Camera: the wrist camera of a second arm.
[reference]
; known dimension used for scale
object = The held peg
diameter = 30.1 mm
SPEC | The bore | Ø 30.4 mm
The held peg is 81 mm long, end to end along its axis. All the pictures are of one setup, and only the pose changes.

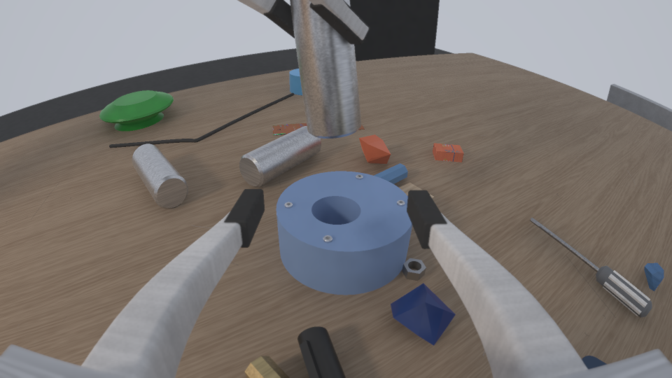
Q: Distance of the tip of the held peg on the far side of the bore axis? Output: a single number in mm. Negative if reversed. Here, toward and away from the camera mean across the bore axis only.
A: +5
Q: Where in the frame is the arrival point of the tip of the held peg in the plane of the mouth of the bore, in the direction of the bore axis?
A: (333, 204)
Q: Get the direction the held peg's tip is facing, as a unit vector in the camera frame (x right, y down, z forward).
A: [0.11, 0.88, 0.47]

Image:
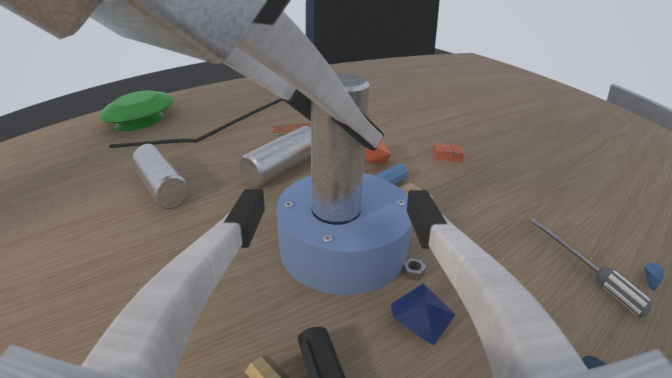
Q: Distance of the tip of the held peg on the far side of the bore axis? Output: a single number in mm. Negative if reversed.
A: 0
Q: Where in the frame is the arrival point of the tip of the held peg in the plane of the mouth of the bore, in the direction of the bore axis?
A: (336, 209)
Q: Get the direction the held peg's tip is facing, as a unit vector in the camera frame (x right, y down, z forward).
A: [-0.02, 0.84, 0.53]

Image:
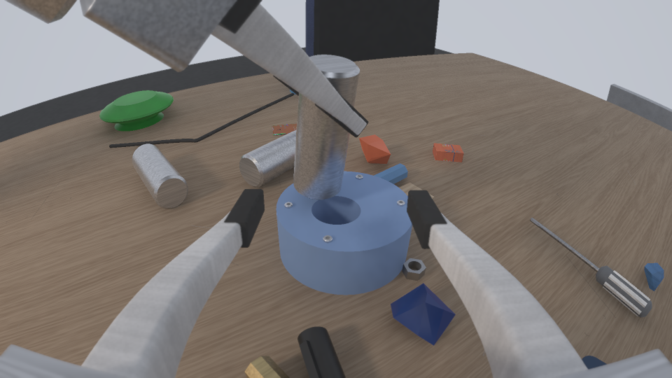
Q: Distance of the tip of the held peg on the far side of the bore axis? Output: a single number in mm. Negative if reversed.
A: +12
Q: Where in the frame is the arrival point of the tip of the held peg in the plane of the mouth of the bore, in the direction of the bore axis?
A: (317, 198)
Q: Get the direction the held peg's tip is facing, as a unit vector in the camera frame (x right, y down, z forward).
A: [-0.11, 0.76, 0.63]

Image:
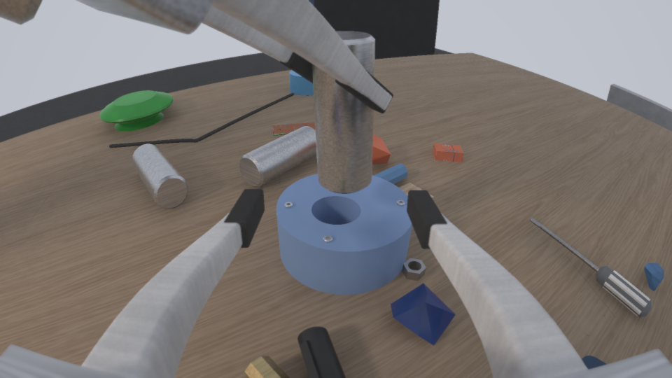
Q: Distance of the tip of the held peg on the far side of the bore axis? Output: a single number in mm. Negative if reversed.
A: -7
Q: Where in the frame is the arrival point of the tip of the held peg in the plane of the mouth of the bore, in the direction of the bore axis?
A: (343, 216)
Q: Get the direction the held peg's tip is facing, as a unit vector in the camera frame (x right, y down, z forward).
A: [0.02, 0.83, 0.55]

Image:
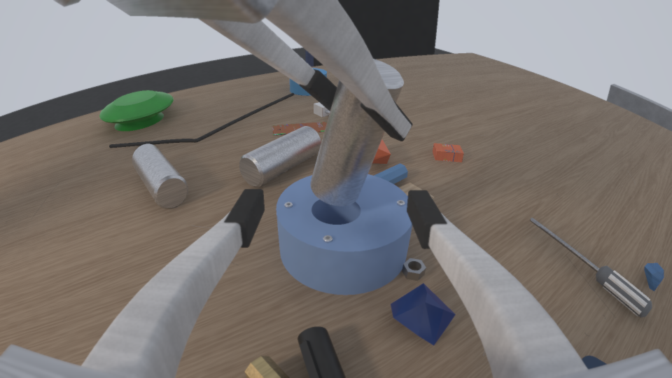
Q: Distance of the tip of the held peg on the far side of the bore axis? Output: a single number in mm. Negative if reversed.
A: +2
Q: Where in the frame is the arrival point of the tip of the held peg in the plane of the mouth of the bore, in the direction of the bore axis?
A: (333, 207)
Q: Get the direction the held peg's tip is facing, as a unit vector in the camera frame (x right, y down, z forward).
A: [-0.24, 0.71, 0.66]

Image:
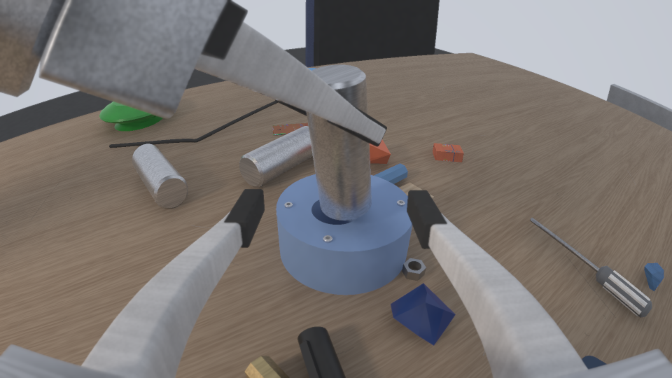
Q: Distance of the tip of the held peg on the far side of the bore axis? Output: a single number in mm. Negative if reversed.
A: -6
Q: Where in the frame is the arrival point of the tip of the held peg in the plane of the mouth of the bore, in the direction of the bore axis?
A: (345, 216)
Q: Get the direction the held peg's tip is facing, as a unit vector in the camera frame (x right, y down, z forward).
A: [0.09, 0.79, 0.61]

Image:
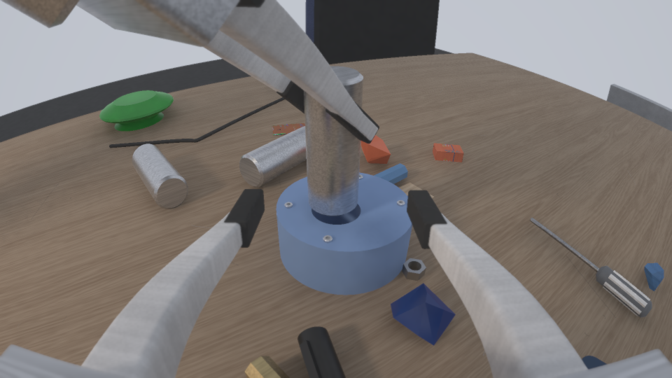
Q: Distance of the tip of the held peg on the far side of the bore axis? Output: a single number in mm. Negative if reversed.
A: +1
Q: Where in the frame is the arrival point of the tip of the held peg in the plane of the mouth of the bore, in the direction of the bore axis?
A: (333, 208)
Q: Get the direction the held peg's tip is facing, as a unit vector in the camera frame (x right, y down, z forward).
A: [-0.01, 0.82, 0.57]

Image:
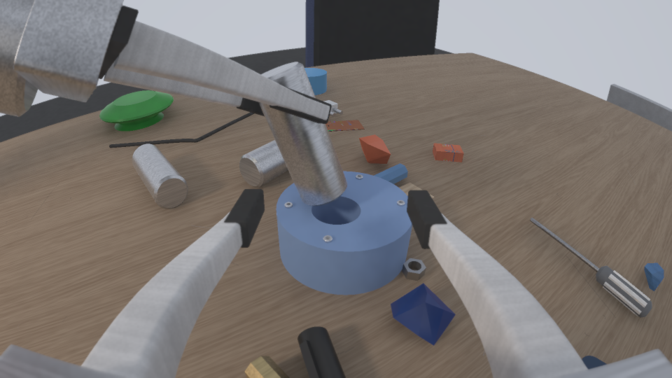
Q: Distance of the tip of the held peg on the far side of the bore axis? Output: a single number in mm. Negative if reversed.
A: +7
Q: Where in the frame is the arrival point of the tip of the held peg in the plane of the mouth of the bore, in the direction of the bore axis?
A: (325, 202)
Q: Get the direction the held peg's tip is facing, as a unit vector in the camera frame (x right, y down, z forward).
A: [0.32, 0.82, 0.47]
